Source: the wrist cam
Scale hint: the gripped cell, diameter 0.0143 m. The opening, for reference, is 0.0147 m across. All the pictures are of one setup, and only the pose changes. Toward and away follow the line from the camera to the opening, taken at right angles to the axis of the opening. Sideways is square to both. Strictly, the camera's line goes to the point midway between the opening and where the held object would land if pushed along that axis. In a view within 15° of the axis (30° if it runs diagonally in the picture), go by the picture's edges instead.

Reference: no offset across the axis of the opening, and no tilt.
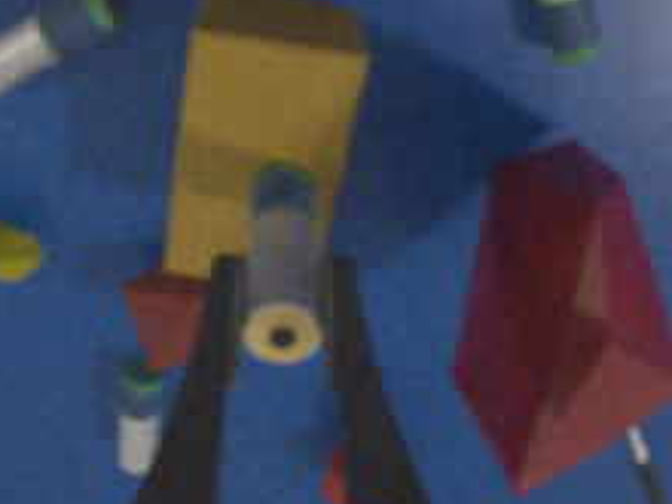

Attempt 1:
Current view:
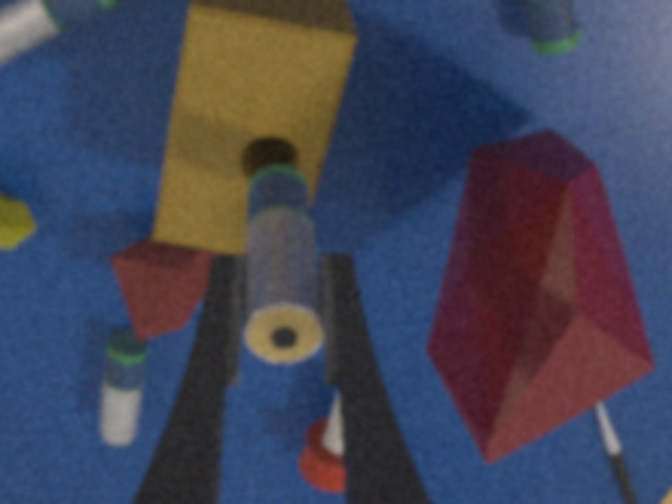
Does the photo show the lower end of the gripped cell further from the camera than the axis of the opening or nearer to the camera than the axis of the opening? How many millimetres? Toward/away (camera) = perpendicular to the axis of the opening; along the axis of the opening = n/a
1.5 mm further
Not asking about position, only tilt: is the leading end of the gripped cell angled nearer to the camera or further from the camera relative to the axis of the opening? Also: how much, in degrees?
0°
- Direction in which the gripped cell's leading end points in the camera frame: [-0.03, -0.41, 0.91]

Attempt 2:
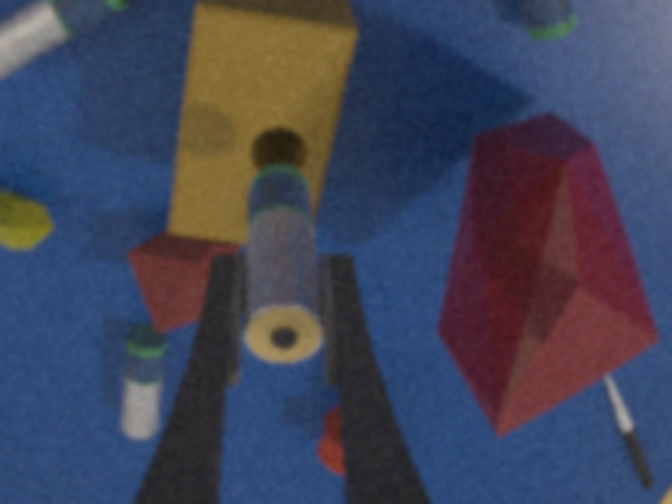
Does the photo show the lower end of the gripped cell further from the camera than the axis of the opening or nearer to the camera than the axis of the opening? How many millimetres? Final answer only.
0.1 mm further
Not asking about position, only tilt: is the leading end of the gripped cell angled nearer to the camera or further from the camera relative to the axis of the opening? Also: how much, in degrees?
0°
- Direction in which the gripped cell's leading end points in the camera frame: [-0.02, -0.42, 0.91]

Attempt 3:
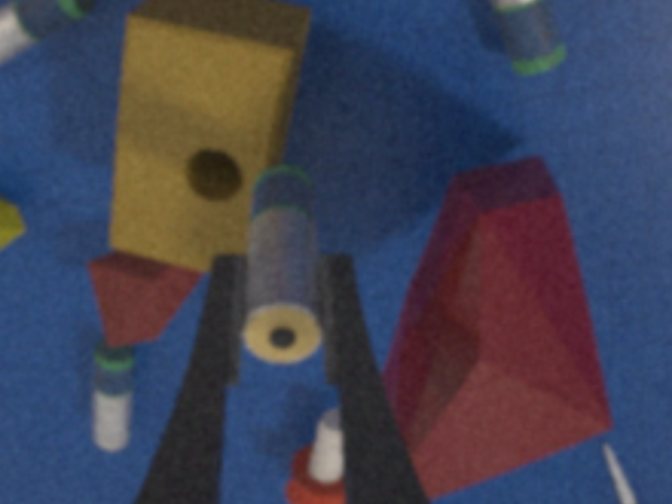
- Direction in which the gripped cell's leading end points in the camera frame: [0.00, -0.41, 0.91]

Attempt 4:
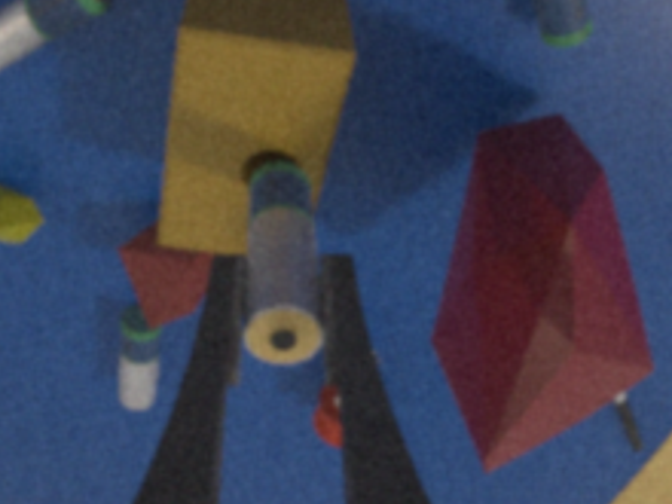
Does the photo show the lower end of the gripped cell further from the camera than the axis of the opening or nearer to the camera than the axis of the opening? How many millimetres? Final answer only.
1.3 mm nearer
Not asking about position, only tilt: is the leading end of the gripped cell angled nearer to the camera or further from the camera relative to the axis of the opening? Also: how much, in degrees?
8° further
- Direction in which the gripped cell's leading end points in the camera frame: [-0.02, -0.43, 0.90]

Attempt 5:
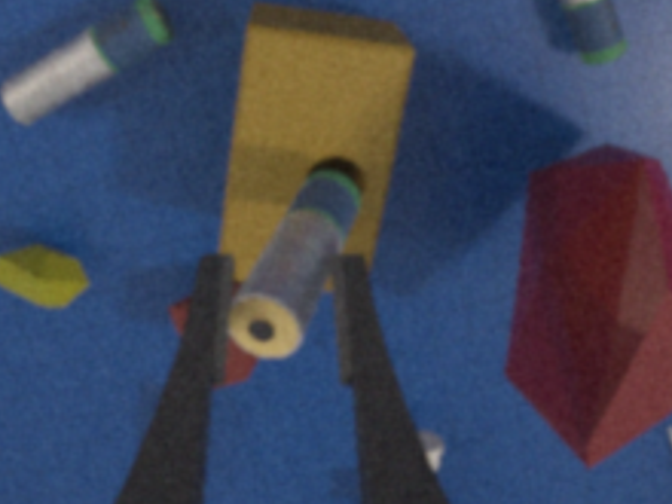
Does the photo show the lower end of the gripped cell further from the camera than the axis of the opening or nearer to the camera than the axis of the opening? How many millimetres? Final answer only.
0.6 mm further
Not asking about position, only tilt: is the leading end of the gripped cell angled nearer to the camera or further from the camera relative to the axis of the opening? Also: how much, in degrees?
3° nearer
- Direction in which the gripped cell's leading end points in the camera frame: [0.29, -0.35, 0.89]

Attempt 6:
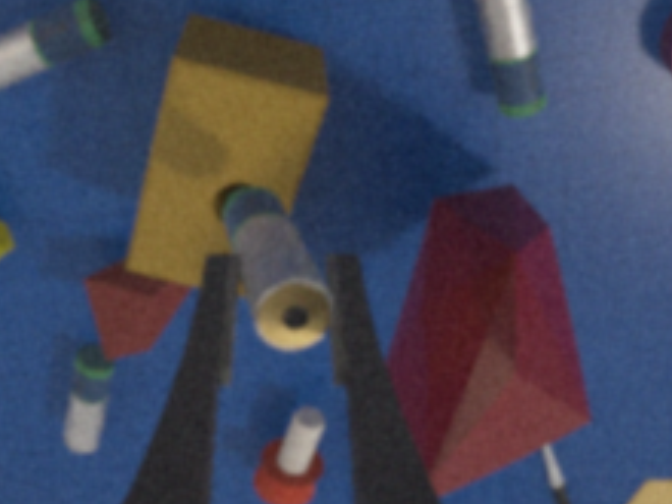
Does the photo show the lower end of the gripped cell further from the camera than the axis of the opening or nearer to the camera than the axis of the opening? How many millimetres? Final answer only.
8.4 mm nearer
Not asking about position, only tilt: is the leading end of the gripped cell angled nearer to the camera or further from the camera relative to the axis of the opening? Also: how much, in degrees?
12° further
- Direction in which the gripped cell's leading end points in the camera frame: [-0.18, -0.22, 0.96]

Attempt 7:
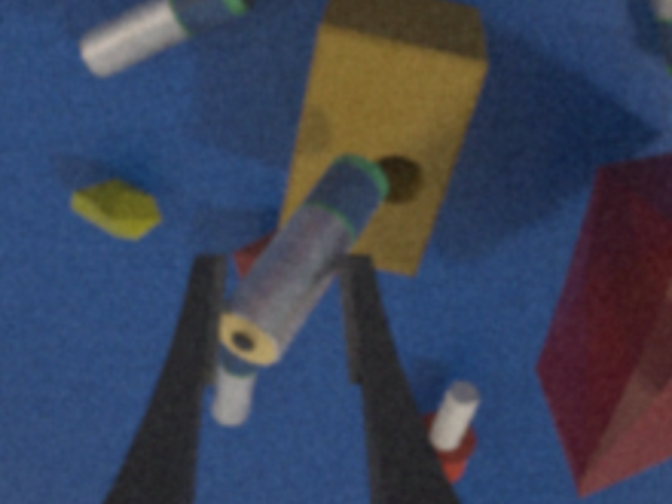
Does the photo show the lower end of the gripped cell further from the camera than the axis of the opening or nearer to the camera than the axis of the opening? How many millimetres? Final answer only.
7.9 mm nearer
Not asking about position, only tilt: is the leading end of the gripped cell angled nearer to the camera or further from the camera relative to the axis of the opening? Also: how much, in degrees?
9° nearer
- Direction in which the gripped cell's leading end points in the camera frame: [0.48, -0.53, 0.69]
